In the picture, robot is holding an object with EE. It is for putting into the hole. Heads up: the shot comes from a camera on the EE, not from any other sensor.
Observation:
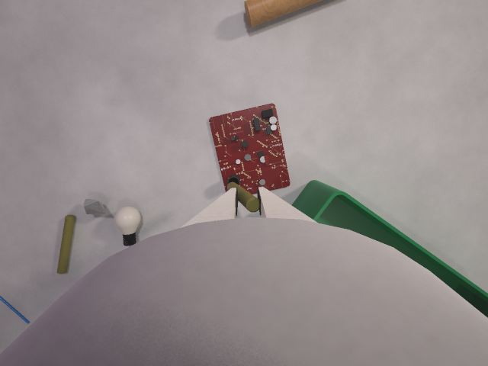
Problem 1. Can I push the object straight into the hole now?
No. Tilt the object's tail end 14° left, pivoting on its leading end. Then guide it straight in.
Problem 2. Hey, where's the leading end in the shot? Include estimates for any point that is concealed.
(232, 186)
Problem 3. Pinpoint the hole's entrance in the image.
(233, 182)
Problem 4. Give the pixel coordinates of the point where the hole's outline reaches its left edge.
(228, 182)
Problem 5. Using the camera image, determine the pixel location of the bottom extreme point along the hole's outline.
(233, 187)
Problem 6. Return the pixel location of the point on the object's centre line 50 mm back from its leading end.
(247, 199)
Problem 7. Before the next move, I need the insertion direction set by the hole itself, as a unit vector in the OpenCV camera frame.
[0.01, -0.14, 0.99]
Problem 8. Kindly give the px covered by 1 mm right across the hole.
1.1
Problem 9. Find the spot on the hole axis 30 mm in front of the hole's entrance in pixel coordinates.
(231, 187)
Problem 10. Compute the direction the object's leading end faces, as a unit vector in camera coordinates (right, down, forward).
[-0.24, -0.14, 0.96]
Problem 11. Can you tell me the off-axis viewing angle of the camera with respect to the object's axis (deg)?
14°
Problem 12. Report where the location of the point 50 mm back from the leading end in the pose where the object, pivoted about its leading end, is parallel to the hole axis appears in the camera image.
(227, 200)
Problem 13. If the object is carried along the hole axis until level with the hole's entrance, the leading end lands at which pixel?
(233, 182)
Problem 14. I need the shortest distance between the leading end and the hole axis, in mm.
0 mm
